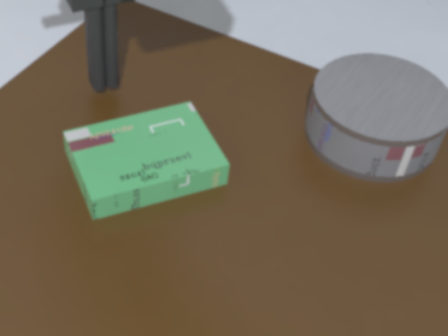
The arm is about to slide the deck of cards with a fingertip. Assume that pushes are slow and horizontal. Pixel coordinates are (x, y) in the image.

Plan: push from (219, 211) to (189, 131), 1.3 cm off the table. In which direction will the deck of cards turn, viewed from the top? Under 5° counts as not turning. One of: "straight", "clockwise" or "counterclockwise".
counterclockwise
